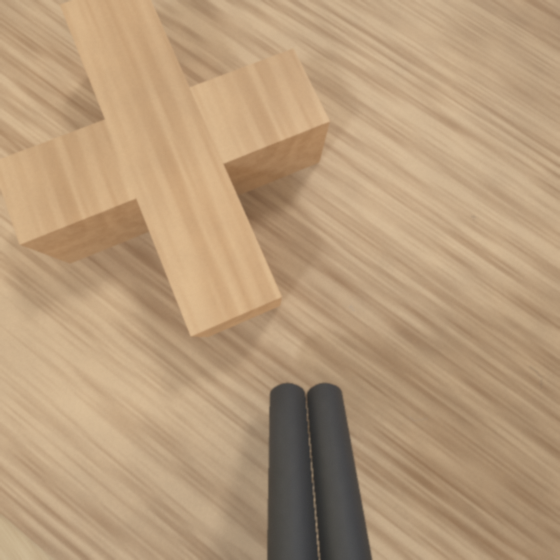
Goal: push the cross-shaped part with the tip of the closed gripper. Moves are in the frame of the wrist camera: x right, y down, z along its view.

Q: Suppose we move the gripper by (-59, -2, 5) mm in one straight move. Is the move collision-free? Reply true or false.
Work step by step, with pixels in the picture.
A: Path of the gripper's tip: (305, 390) to (131, 380)
Height above the table: 16 mm to 11 mm
Nothing is in the way.
Answer: true

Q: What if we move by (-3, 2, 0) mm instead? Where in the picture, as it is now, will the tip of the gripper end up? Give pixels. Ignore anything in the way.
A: (295, 397)

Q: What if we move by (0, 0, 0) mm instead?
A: (305, 391)

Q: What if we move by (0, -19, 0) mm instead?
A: (305, 332)
